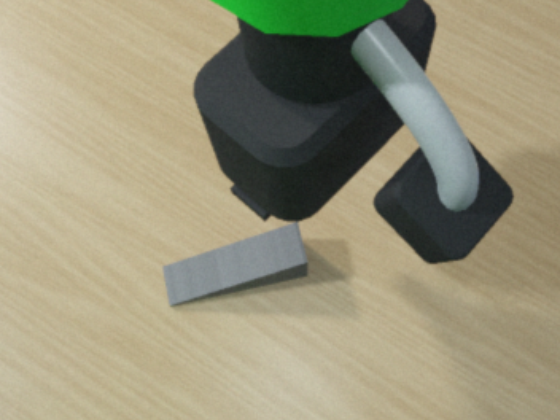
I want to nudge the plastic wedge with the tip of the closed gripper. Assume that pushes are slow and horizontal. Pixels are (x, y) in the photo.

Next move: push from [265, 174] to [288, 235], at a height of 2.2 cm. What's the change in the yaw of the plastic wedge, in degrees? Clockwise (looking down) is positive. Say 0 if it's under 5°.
16
